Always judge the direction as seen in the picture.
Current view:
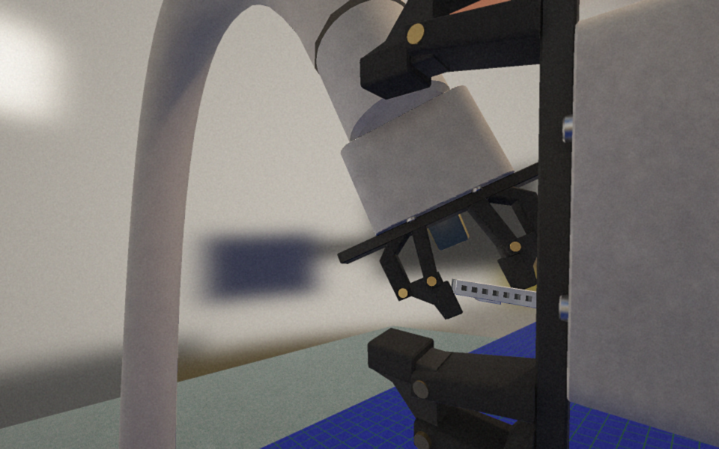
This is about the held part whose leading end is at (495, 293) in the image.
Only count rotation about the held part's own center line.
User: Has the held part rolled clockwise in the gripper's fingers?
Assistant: Yes
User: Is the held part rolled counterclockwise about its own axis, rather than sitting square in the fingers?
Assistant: No
